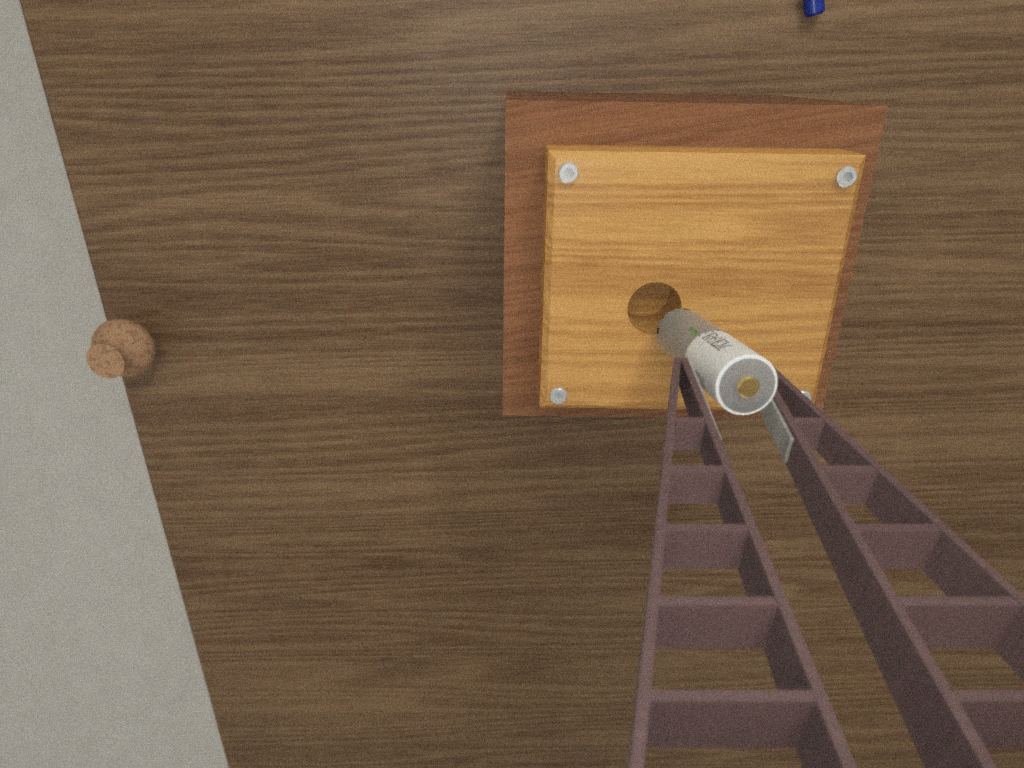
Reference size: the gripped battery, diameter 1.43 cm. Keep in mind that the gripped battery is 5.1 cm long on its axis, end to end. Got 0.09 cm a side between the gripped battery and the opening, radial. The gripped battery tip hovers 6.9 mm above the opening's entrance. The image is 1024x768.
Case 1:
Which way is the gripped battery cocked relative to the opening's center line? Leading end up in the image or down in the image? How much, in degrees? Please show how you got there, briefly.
Leading end at [680, 332]
50 mm back along its center line: [747, 386]
If it were straight, that would be at [728, 407]
The difference has a component of 20.6 px up in the image
At about 4.08 px/mm, that's 20.6 / 4.08 = 5.0 mm
Its tail end leans asin(5.0 / 50) = 6° that way, so its leading end points down in the image
Answer: 6° down
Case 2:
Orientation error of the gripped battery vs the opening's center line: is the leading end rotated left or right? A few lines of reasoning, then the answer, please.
Leading end at [680, 332]
50 mm back along its center line: [747, 386]
If it were straight, that would be at [728, 407]
The difference has a component of 16.8 px right
At about 4.45 px/mm, that's 16.8 / 4.45 = 3.8 mm
Its tail end leans asin(3.8 / 50) = 4° that way, so its leading end points left
Answer: left
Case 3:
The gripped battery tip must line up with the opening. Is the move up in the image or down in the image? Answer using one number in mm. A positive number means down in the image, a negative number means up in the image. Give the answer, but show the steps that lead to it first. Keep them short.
Leading end at [680, 332], opening at [654, 308]
Gap along the axis ≈ 6.9 mm
Pushed straight in, it lands at [674, 324]
Its miss has a component of 15.8 px down in the image
Scale that way ≈ 3.21 px/mm
Offset = 15.8 / 3.21 = 4.9 mm
Answer: -4.9
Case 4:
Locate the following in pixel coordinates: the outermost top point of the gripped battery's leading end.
[681, 307]
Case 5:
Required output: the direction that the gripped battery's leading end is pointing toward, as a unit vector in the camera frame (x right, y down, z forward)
[-0.08, -0.31, 0.95]
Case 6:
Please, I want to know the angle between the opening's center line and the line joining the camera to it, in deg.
21
